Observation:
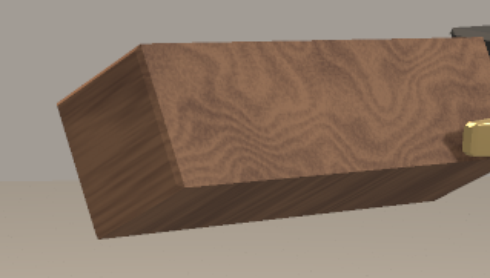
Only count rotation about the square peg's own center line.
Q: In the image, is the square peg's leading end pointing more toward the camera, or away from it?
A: Toward

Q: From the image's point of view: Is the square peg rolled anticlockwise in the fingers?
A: Yes

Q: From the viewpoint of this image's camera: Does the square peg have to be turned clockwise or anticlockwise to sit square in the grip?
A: Clockwise
